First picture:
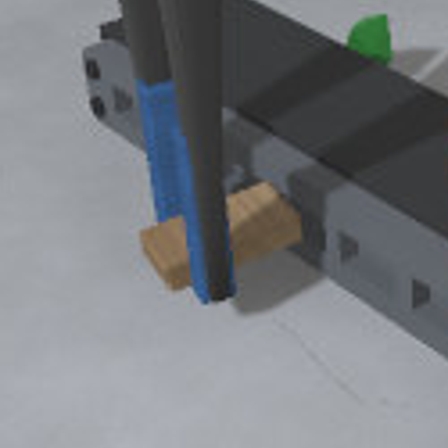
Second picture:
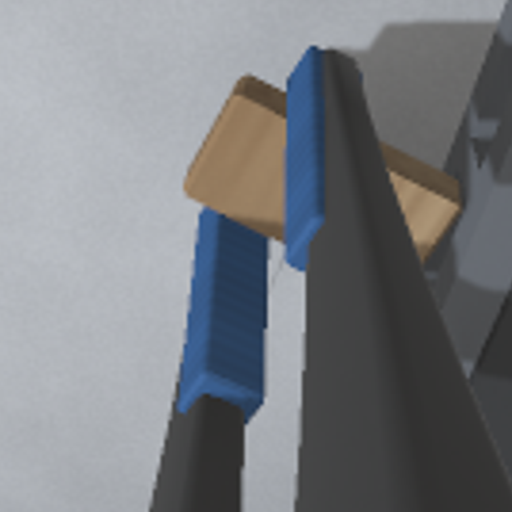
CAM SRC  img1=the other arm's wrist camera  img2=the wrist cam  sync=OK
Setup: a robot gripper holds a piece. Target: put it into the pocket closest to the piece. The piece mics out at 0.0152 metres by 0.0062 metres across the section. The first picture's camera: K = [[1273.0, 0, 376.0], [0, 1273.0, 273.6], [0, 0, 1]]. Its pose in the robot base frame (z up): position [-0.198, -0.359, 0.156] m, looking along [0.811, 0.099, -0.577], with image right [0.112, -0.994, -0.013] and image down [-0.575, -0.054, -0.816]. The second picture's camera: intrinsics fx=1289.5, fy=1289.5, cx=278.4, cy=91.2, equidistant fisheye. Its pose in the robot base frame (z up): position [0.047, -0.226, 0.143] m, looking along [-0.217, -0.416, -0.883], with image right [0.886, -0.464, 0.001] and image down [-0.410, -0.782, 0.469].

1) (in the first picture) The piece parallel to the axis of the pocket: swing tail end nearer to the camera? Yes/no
Yes
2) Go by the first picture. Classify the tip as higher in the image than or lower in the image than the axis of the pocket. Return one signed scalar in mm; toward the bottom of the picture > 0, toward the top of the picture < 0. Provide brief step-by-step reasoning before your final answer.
Tip at (287, 208), pocket at (299, 220)
Gap along the axis ≈ 1.8 mm
Pushed straight in, it lands at (294, 205)
Its miss has a component of 15.6 px toward the top of the picture
Scale that way ≈ 4.8 px/mm
Offset = 15.6 / 4.8 = 3.2 mm
Answer: -3.2
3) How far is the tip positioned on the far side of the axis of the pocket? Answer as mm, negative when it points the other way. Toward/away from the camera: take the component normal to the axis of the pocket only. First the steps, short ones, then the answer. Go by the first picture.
The first picture: tip at (287, 208), pocket at (299, 220)
The second picture: tip at (432, 242), pocket at (439, 241)
Let g be the gap along the axis, d the offset away from the first picture's camera, and s the offset downward in the first picture
s ≈ -3.2 mm
In the first picture it looks 1.2 mm out along the axis: 0.87 g + 0.5 d = 1.2
In the second picture it looks 0.3 mm across the axis (down is positive): -0.99 d + 0.11 s = 0.3
Solving: g = 1.8 mm, d = -0.7 mm
Answer: -0.7
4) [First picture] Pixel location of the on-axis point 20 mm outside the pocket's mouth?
(221, 256)
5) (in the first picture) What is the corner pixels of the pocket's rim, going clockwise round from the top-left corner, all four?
(273, 187), (324, 220), (326, 254), (275, 220)
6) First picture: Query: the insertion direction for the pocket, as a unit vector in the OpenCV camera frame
[0.76, -0.39, 0.53]
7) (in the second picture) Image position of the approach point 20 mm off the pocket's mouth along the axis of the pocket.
(284, 207)
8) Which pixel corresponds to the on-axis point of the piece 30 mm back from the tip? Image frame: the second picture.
(211, 132)
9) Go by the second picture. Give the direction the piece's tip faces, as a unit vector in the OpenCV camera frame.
[0.89, 0.45, 0.12]
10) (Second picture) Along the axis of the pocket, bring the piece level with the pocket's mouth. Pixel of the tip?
(446, 245)
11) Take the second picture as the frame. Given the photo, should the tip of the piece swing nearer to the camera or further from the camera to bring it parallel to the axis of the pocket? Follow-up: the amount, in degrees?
Nearer, 1 deg
